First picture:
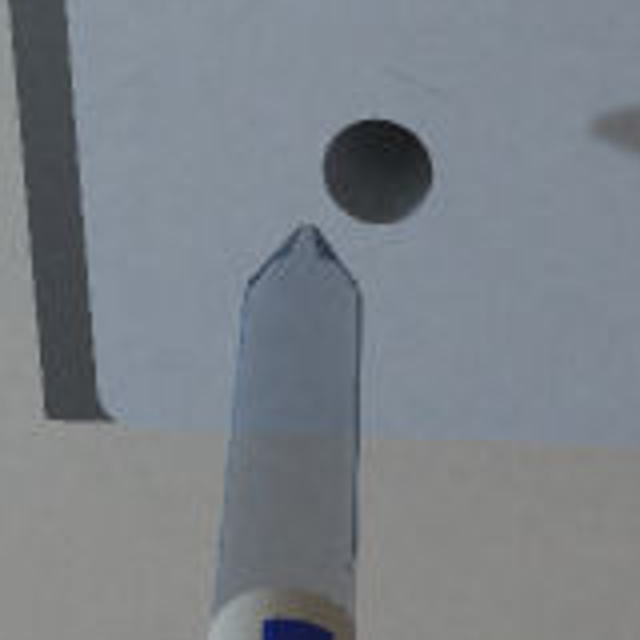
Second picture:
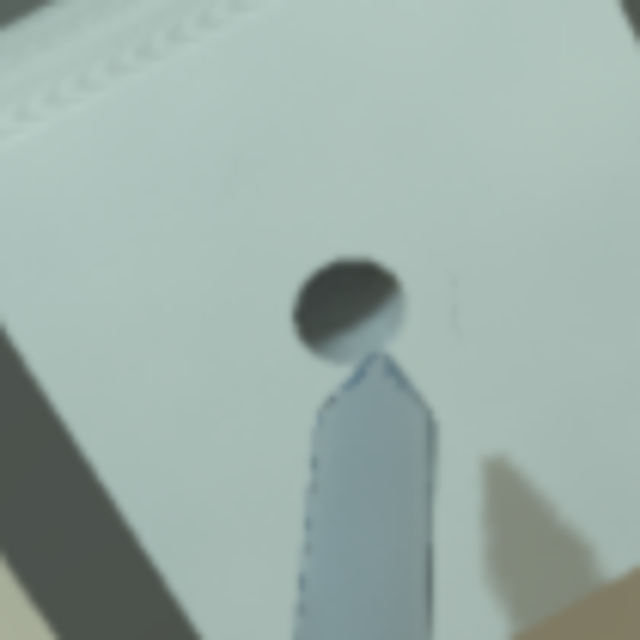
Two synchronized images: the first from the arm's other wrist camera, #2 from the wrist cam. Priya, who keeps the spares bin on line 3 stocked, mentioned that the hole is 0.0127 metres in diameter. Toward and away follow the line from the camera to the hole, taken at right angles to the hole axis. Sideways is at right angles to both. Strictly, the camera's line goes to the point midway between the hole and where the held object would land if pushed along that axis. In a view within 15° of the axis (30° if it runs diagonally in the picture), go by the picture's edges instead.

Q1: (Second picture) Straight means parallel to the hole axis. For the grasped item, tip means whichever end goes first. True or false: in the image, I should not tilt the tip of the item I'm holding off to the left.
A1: False
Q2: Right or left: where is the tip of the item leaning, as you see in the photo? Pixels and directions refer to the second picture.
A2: right
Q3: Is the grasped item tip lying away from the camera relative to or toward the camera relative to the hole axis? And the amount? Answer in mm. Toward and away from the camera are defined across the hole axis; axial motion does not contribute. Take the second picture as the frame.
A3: Toward, 3 mm
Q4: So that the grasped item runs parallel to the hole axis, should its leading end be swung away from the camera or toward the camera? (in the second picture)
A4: Away
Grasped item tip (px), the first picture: [306, 235]
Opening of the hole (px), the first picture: [377, 172]
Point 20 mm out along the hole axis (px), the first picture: [343, 238]
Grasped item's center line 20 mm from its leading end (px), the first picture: [298, 370]
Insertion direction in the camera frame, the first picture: [0.13, -0.24, 0.96]
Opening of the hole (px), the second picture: [350, 311]
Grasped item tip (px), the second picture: [379, 362]
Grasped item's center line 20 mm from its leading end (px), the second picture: [371, 499]
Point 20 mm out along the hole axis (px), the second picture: [377, 382]
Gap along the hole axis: 23 mm
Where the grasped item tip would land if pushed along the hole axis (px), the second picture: [348, 282]
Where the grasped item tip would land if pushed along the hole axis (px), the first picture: [349, 159]
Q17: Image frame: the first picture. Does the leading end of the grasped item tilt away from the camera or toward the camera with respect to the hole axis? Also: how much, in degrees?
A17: Toward, 10°
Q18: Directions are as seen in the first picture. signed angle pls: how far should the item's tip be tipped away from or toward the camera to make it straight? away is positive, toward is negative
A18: +10°
